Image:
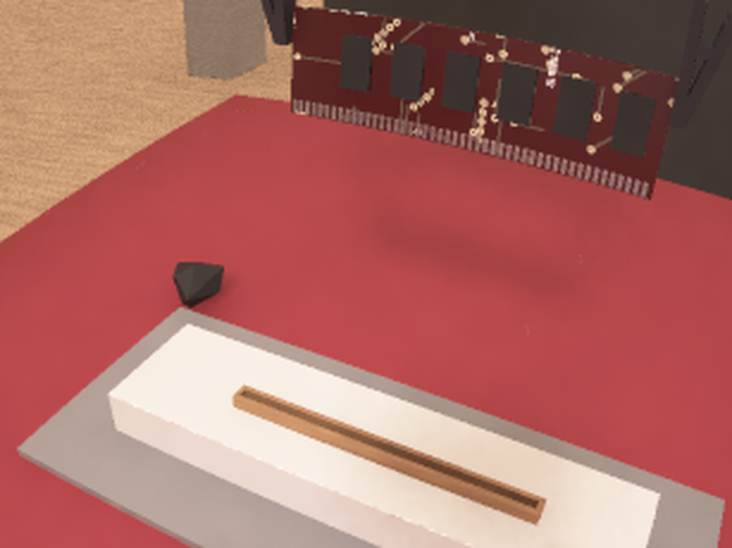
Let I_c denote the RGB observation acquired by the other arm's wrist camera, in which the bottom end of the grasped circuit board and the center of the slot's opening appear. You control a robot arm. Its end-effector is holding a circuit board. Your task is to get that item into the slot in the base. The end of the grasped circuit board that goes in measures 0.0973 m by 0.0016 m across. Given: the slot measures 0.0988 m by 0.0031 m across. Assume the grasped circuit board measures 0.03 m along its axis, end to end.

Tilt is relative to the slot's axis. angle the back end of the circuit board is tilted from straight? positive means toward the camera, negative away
-3°
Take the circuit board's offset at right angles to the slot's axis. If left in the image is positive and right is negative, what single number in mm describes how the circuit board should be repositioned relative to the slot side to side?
+13.2 mm
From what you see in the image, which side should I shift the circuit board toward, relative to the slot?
The left
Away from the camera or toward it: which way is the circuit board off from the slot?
away
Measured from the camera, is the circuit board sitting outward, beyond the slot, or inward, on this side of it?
Outward
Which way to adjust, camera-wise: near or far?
Near.
